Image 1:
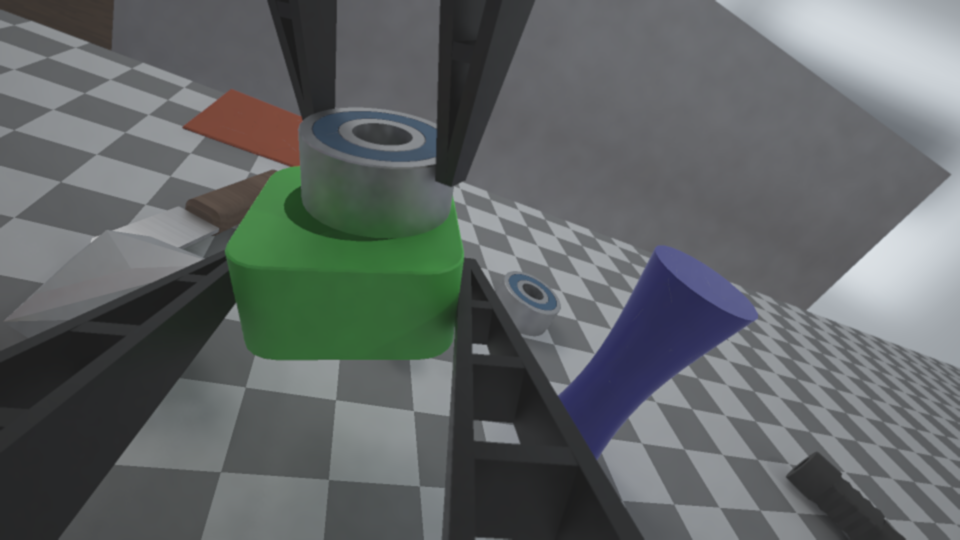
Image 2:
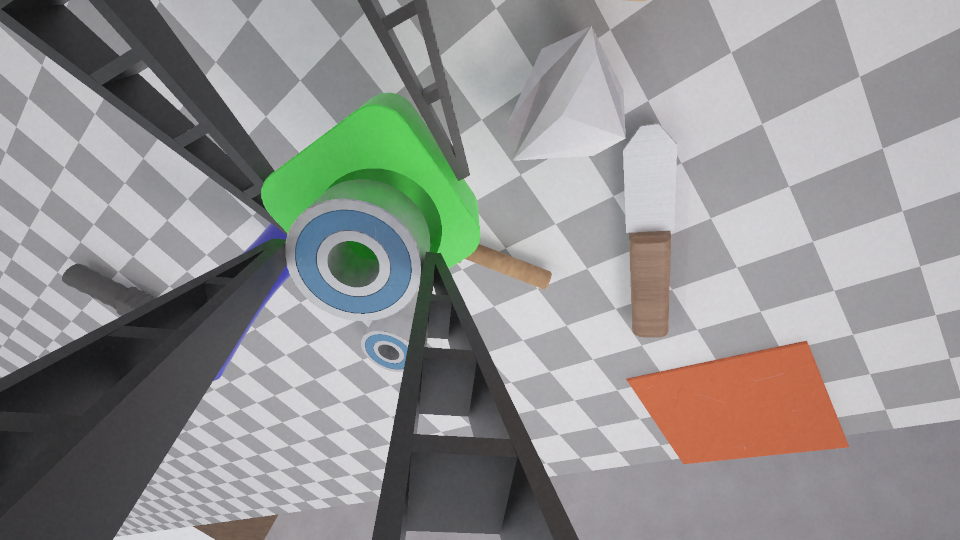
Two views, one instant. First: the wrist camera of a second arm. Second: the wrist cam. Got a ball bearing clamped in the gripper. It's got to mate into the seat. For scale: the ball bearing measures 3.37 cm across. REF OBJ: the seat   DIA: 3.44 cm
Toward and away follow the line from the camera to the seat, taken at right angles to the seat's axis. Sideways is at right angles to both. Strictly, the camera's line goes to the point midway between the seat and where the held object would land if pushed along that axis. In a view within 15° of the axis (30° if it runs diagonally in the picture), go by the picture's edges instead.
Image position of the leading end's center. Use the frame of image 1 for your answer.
(379,198)
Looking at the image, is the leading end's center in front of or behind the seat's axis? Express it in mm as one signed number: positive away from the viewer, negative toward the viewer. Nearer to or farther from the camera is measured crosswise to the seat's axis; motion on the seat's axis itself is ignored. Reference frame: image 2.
3
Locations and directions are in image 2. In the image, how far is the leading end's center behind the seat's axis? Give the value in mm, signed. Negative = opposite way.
3
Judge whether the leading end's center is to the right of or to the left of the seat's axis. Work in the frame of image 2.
left
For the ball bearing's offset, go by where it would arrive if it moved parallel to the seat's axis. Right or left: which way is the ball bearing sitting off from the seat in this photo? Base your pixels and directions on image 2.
left
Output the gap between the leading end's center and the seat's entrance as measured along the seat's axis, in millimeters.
1 mm
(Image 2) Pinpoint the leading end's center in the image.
(369,238)
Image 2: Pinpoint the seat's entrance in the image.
(379,229)
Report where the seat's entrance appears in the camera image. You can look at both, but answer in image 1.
(363,203)
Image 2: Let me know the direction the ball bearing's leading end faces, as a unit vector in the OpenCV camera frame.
[0.03, -0.46, 0.89]
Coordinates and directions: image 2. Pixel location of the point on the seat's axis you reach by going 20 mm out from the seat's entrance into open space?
(365,263)
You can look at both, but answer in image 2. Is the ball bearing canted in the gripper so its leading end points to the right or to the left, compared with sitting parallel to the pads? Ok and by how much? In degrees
right, 4°
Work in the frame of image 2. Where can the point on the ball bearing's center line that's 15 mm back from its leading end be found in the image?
(354,263)
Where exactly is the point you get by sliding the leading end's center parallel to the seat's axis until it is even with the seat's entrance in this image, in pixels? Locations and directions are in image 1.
(378,204)
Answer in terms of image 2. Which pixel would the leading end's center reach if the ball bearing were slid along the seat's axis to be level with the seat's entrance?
(370,236)
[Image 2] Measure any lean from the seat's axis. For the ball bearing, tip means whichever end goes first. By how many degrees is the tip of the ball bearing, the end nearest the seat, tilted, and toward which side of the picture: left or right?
3° to the right
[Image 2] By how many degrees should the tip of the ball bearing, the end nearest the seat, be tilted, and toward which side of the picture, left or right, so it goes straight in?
3° to the left
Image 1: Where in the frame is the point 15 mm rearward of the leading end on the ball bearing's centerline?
(382,136)
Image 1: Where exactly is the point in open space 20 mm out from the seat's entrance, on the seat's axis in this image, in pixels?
(362,117)
